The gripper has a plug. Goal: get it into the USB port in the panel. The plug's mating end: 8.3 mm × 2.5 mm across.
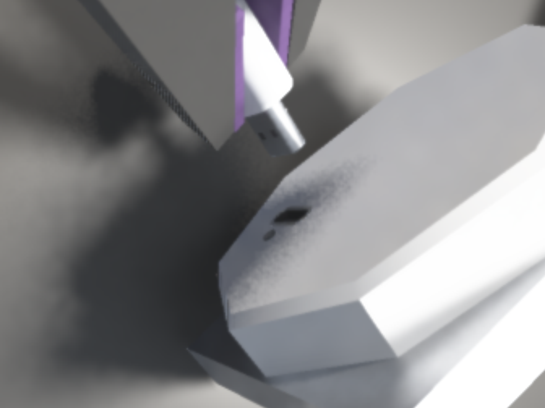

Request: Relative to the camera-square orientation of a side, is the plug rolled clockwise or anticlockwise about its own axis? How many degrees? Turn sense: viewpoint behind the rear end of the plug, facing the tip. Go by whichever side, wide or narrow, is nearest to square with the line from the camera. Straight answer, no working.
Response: anticlockwise, 24 deg
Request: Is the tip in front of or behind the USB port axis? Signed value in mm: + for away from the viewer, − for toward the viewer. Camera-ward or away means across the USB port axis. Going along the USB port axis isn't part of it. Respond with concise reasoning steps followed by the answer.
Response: Tip at [288, 150], USB port at [290, 216]
Gap along the axis ≈ 7.2 mm
Pushed straight in, it lands at [316, 194]
Its miss has a component of 1.1 px away from the viewer
Scale that way ≈ 2.11 px/mm
Offset = 1.1 / 2.11 = 0.5 mm
=> 0.5
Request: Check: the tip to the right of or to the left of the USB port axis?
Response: right
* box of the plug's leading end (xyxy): [271, 142, 306, 158]
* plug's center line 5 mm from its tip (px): [267, 117]
